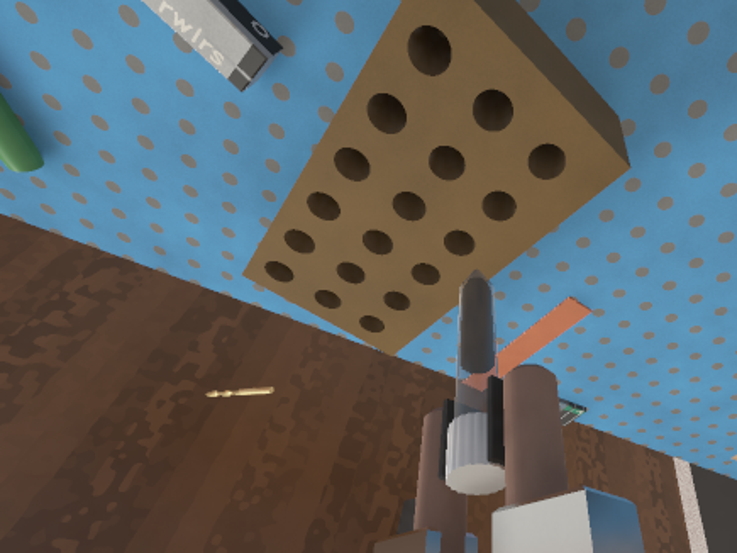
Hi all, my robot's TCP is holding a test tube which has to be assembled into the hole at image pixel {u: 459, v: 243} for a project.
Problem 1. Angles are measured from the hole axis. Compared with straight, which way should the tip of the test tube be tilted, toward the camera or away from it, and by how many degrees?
Toward the camera, 7°

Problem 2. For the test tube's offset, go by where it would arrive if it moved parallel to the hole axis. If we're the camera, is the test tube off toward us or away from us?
toward us

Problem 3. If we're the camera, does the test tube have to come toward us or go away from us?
away from us

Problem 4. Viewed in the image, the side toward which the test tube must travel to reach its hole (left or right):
Left

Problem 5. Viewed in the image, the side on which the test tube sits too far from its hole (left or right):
Right

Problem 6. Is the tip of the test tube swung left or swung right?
It's swung left.

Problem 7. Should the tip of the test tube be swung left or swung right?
It should be swung right.
